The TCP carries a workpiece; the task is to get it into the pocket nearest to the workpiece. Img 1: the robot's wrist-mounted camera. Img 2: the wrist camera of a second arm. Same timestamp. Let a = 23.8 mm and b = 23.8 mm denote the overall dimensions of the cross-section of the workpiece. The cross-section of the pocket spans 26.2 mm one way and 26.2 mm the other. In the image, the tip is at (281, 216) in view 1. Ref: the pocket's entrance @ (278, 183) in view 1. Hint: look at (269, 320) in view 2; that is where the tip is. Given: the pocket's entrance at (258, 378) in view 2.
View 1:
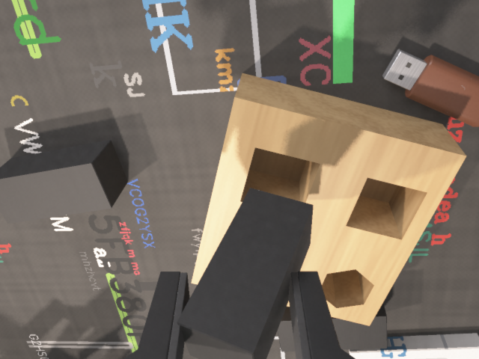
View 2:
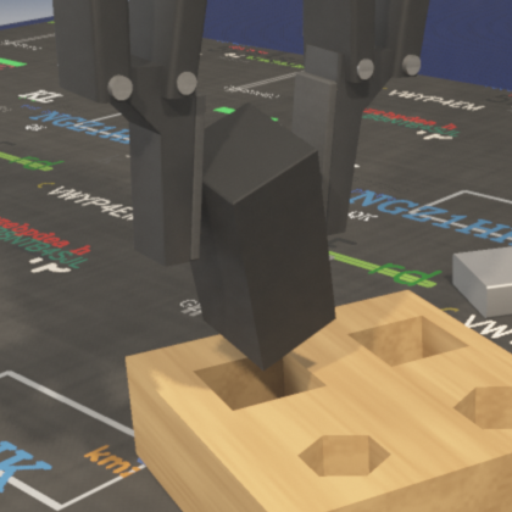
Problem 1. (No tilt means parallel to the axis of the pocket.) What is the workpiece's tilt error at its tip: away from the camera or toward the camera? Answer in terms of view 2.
The tip is off by 24.5° away from the camera.
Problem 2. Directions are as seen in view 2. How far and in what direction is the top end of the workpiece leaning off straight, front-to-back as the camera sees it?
24.5° toward the camera
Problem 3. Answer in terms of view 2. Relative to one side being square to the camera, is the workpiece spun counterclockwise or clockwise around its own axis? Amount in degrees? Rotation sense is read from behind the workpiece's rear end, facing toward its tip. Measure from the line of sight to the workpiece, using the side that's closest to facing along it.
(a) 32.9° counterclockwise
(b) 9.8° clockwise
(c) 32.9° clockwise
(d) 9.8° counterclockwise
a
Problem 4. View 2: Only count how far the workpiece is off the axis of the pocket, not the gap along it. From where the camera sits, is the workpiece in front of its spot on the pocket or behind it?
in front
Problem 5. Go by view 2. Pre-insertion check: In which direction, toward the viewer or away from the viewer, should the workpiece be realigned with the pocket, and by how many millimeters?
Away from the viewer, 2.3 mm
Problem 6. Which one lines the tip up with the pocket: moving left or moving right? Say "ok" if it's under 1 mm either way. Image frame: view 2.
Left
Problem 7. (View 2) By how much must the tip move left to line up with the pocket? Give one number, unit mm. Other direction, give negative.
3.7
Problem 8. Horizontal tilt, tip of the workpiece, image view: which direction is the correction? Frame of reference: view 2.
Left
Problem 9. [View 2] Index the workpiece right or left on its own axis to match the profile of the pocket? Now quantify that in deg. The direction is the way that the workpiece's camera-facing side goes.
12.8° left
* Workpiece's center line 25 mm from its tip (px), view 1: (256, 270)
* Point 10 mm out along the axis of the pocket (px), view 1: (278, 196)
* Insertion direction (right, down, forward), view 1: [0.10, -0.51, 0.86]
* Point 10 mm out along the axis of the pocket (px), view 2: (256, 343)
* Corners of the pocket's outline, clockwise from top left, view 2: (192, 371), (282, 348), (327, 385), (232, 411)
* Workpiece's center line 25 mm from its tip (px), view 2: (257, 250)
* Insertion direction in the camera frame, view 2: [0.02, 0.91, 0.42]
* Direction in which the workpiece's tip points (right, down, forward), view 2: [0.05, 0.64, 0.76]
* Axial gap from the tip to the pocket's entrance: 17.2 mm
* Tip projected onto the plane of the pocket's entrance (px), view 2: (273, 381)
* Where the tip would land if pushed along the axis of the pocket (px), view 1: (282, 191)
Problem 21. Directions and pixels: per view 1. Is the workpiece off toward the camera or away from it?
away
